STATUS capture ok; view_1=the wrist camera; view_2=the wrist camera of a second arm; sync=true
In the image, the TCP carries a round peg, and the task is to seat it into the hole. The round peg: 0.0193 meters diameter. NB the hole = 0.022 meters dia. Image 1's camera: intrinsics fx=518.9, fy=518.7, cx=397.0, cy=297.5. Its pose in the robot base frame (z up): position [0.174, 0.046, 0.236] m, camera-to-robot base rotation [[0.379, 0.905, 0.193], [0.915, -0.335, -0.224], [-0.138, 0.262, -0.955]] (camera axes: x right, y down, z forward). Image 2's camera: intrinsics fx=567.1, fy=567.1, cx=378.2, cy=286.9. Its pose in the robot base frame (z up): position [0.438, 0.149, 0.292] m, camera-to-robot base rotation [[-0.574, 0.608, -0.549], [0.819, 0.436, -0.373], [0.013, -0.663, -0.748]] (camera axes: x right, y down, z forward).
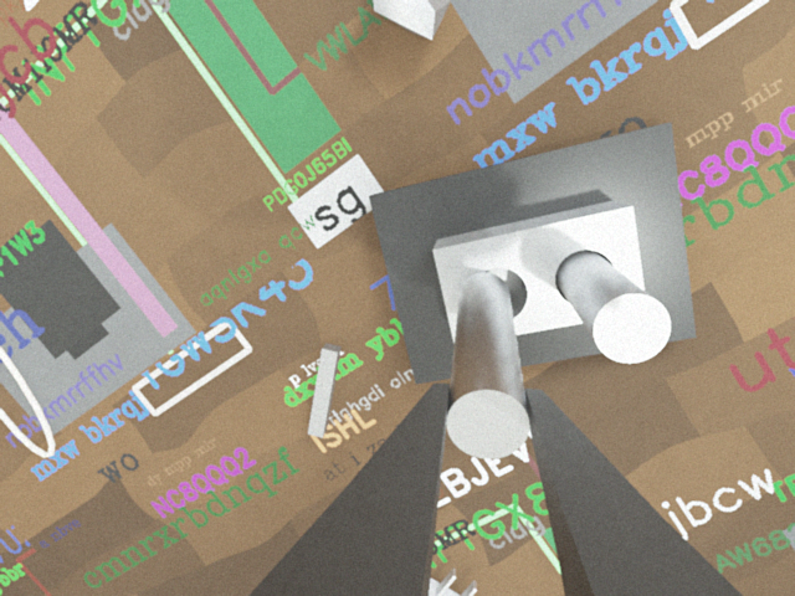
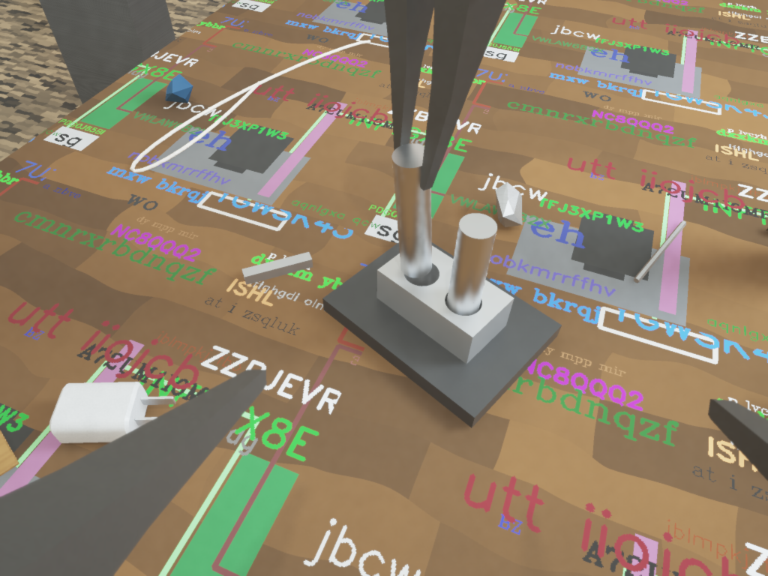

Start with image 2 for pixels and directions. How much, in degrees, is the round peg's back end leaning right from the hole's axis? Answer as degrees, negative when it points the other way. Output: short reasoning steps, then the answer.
Tip at [416, 265]
50 mm back along its center line: [413, 206]
If it were straight, that would be at [422, 202]
The difference has a component of 8.1 px left
At about 1.83 px/mm, that's 8.1 / 1.83 = 4.4 mm
Its back end leans asin(4.4 / 50) = 5° that way, so its tip points right
Final answer: -5
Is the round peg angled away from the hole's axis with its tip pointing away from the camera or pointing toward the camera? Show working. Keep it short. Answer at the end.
Tip at [416, 265]
50 mm back along its center line: [413, 206]
If it were straight, that would be at [422, 202]
The difference has a component of 3.8 px toward the camera
At about 1.19 px/mm, that's 3.8 / 1.19 = 3.2 mm
Its back end leans asin(3.2 / 50) = 4° that way, so its tip points away from the camera
Final answer: away
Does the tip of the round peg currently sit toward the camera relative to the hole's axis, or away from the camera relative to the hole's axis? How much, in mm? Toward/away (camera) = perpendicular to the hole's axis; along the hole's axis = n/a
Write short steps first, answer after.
Image 2: tip at [416, 265], hole at [421, 272]
Image 1: tip at [484, 295], hole at [498, 295]
Let g be the gap along the axis, d the offset away from image 2's camera, and s the offset to the right in image 2
s ≈ -3.7 mm
In image 2 it looks 4.0 mm out along the axis: 0.69 g + 0.73 d + 0.01 s = 4.0
In image 1 it looks -0.9 mm out along the axis: 0.26 g - 0.76 d - 0.59 s = -0.9
Solving: g = 1.1 mm, d = 4.4 mm
Final answer: away, 4.4 mm
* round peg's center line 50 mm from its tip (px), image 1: [485, 356]
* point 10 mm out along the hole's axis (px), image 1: [500, 302]
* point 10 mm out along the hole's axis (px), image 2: [422, 261]
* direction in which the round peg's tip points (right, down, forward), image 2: [0.08, 0.62, 0.78]
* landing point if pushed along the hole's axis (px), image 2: [416, 267]
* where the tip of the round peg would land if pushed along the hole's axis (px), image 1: [483, 295]
